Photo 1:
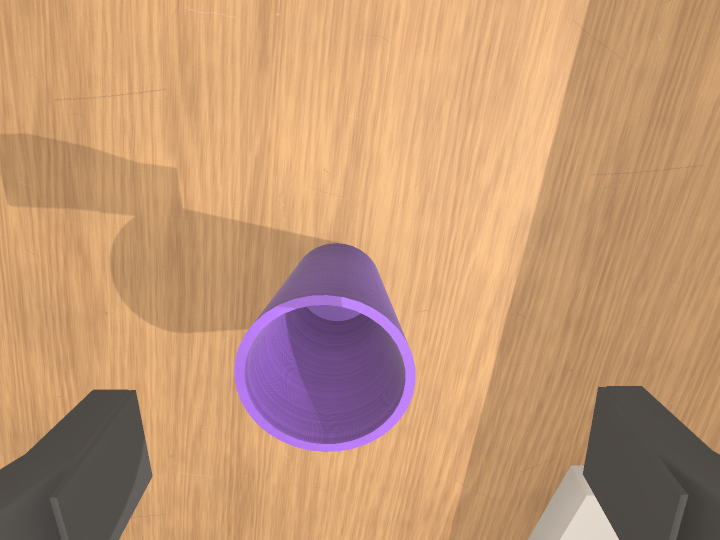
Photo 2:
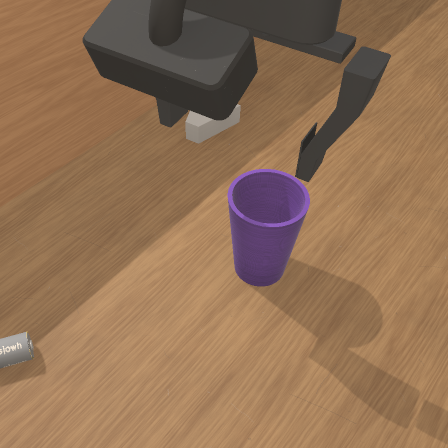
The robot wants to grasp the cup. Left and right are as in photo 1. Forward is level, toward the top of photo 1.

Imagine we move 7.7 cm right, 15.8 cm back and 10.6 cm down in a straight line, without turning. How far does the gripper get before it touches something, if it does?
All the way
